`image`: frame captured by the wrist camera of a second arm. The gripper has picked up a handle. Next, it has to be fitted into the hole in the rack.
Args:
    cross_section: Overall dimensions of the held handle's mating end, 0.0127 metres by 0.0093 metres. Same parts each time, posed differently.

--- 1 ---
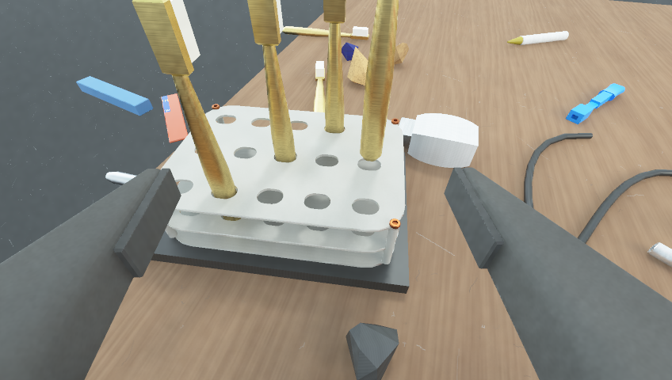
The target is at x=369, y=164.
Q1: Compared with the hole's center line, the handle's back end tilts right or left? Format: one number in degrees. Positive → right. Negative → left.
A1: 0
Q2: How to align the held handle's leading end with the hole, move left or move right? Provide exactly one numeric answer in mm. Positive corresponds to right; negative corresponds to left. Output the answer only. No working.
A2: 0.0
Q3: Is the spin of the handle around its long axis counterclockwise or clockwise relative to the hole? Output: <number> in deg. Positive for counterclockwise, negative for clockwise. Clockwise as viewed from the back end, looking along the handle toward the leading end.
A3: 0

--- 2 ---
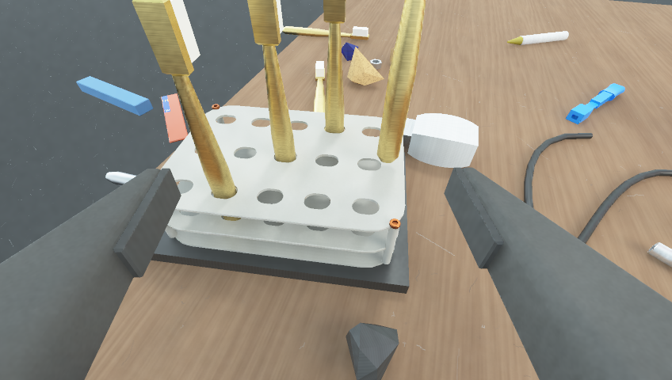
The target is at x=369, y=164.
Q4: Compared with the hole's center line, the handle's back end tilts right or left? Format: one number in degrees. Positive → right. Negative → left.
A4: 1
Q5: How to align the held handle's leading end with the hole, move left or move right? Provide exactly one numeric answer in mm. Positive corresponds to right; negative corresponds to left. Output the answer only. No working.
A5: -9.8
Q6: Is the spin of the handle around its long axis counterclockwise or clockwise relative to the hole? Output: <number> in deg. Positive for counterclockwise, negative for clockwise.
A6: 6

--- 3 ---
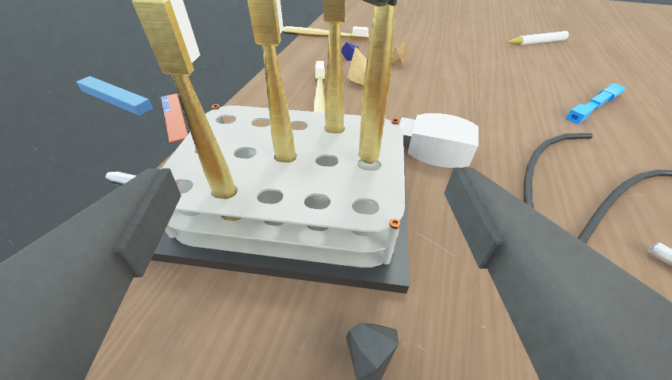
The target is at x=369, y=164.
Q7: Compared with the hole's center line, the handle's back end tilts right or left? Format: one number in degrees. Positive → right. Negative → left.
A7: 0
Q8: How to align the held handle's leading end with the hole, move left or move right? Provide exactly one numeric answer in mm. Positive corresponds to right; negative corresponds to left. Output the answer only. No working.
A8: 0.9
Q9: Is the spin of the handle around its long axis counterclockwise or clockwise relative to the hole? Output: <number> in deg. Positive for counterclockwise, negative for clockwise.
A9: -14

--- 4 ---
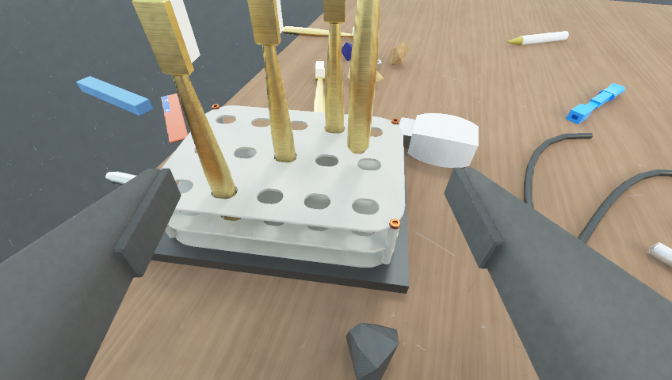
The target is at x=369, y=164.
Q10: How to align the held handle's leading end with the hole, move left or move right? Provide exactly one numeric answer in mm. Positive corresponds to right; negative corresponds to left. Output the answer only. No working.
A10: 7.7
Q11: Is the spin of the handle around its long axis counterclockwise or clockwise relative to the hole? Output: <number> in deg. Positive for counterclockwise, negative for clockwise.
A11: 5

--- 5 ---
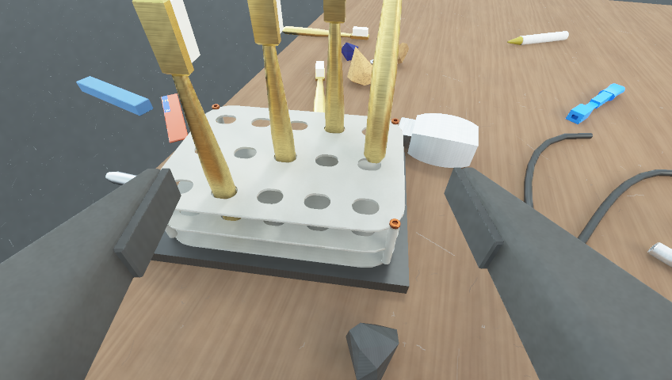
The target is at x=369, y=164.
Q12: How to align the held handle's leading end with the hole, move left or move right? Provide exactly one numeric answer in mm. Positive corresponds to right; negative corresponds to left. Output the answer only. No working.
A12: -2.4
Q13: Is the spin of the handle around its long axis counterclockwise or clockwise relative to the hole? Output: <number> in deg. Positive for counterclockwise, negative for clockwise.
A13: 0
